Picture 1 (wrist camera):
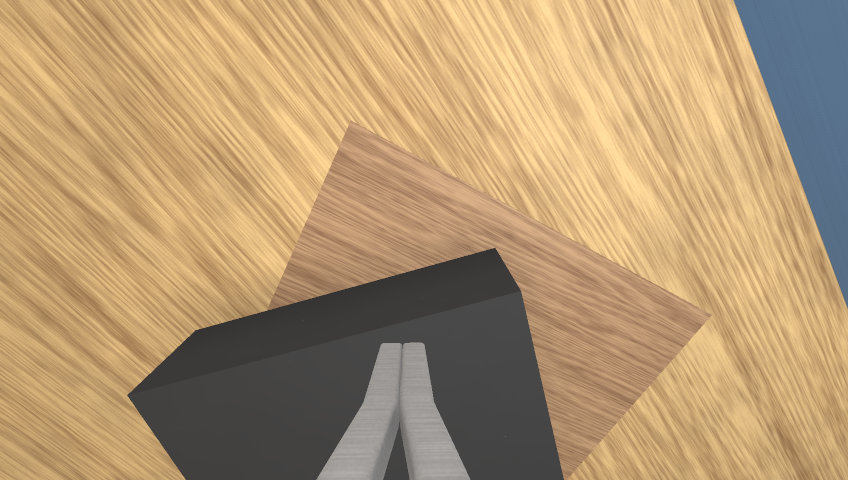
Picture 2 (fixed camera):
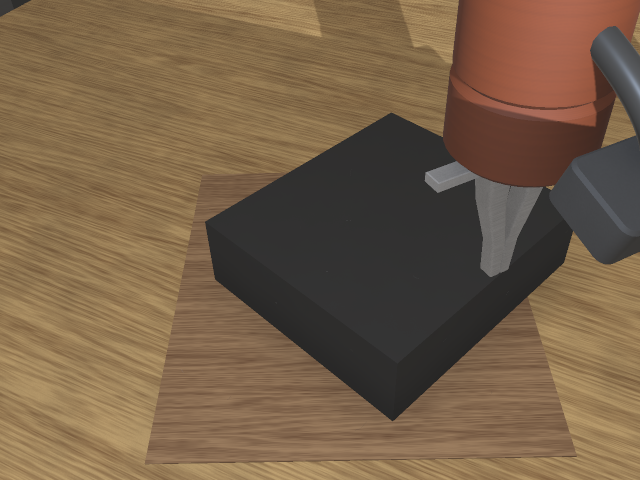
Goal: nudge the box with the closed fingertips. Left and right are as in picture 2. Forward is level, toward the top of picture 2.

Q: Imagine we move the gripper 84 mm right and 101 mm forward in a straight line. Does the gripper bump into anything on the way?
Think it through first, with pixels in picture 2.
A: Path of the gripper's tip: (494, 268) to (592, 161)
Height above the table: 125 mm to 125 mm
Nothing is in the way.
Answer: No.
